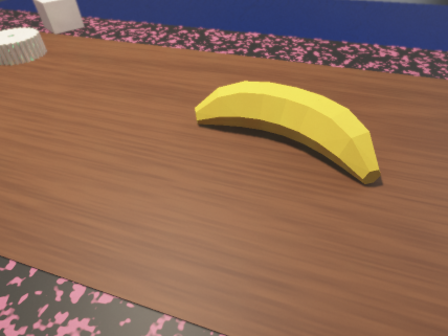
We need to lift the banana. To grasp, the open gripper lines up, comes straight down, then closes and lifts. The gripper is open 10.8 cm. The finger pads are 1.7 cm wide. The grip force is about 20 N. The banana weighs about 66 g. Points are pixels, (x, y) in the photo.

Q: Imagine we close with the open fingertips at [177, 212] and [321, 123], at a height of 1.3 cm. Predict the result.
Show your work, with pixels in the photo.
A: Way in: a finger hits the banana at [316, 97].
Answer: A finger hits the banana on the way in.
